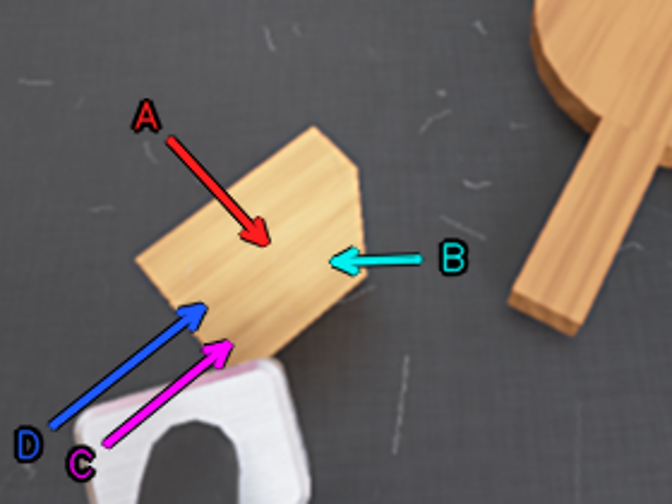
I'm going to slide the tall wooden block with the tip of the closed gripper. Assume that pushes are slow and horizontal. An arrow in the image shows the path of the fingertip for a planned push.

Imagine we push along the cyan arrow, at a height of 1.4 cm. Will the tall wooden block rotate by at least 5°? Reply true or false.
true
